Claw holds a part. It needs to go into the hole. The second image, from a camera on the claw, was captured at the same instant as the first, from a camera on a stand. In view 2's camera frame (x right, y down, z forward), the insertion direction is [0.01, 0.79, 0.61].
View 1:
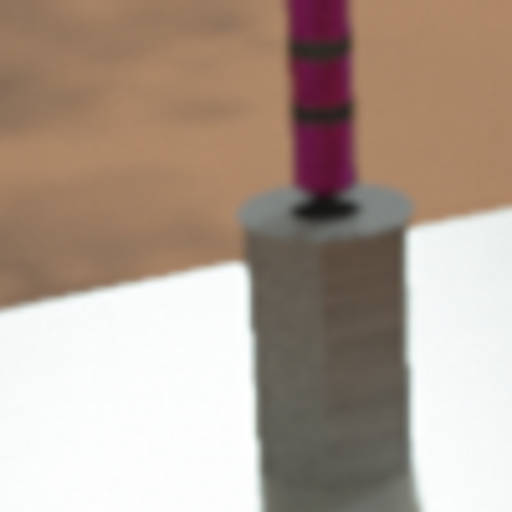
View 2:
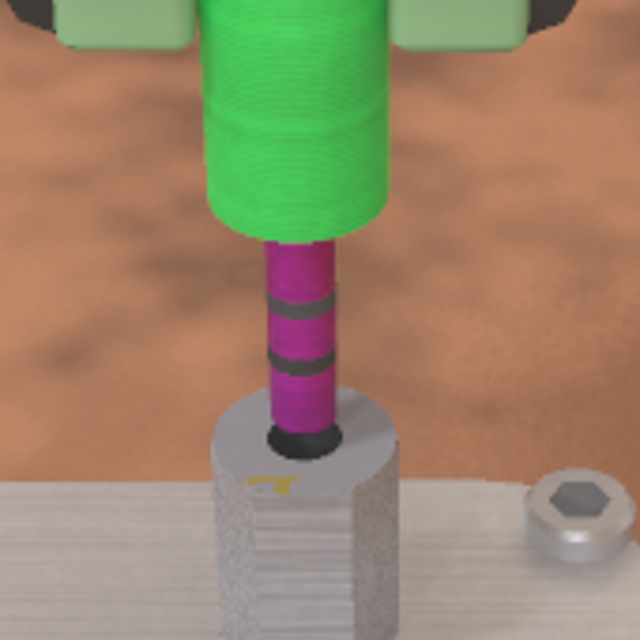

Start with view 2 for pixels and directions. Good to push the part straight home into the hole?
Yes. It's lined up and straight, so guide it straight in.

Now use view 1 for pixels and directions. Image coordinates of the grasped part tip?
(325, 192)

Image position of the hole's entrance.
(325, 211)

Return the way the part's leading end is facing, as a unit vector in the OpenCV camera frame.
[0.04, 0.85, 0.52]

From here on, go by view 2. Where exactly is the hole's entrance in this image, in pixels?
(304, 437)

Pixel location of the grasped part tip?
(304, 420)

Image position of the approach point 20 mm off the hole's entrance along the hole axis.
(295, 104)

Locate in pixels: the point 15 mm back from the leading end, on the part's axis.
(297, 174)

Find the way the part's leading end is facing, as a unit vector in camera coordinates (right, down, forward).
[0.01, 0.79, 0.61]

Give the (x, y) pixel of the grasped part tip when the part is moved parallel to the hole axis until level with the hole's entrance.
(304, 436)

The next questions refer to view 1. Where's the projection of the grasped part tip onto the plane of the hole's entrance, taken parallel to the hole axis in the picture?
(326, 211)
